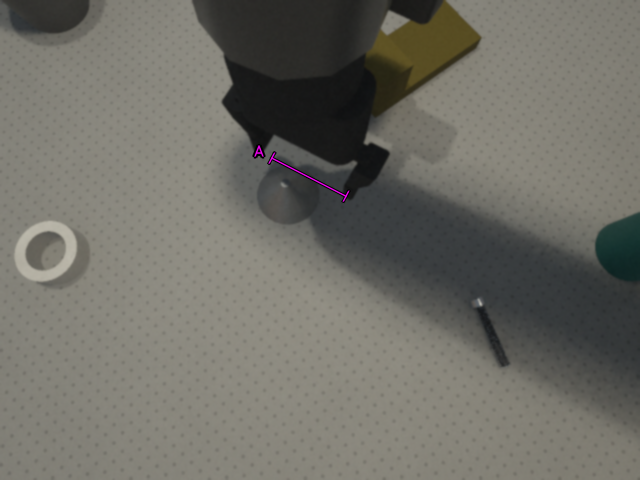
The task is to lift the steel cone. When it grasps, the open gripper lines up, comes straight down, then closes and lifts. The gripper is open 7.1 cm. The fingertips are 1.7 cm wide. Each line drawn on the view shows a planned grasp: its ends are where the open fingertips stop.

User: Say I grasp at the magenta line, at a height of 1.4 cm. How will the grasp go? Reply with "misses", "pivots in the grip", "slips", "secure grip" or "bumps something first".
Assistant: slips
